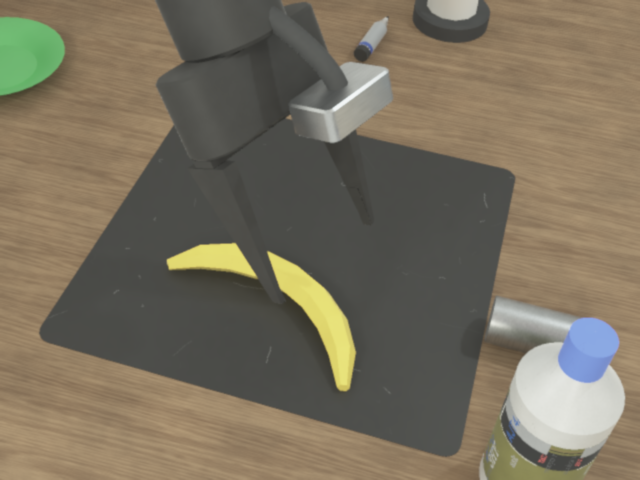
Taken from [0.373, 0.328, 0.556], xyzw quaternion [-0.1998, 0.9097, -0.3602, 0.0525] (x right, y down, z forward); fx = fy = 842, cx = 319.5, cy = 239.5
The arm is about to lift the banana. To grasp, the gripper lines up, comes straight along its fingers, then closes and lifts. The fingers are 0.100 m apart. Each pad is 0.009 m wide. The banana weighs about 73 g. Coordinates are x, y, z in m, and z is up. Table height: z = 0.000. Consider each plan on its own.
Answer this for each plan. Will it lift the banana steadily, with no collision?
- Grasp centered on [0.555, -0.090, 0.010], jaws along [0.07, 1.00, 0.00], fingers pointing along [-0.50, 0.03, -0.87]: Yes.
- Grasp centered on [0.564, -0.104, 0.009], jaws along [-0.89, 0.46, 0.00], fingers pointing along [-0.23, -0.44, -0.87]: No.
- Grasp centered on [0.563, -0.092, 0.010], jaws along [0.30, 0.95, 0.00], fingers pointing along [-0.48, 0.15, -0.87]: Yes.
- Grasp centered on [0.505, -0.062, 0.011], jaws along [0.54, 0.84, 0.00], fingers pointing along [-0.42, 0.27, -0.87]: Yes.
